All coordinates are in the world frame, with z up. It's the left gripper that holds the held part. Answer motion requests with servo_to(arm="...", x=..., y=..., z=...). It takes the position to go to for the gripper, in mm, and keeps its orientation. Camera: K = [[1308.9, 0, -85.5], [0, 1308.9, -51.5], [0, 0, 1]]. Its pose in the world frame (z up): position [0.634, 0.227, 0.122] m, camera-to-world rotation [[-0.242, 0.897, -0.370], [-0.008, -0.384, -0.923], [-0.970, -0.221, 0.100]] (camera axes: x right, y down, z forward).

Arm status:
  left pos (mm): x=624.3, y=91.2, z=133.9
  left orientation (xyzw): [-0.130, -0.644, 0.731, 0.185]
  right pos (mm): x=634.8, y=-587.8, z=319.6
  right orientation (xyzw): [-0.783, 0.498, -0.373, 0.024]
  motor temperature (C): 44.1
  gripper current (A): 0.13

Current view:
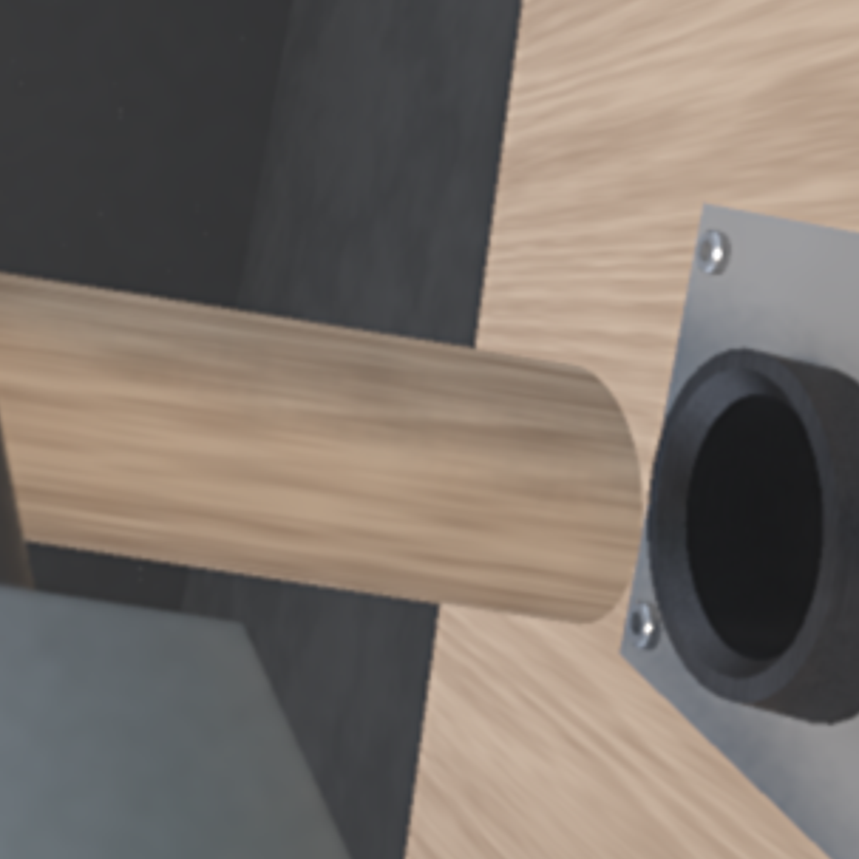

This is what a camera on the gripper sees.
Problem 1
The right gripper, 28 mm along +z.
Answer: servo_to(arm="right", x=634.8, y=-587.8, z=347.6)
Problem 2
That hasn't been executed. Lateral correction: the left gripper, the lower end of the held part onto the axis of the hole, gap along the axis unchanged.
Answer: servo_to(arm="left", x=623.1, y=92.2, z=133.9)
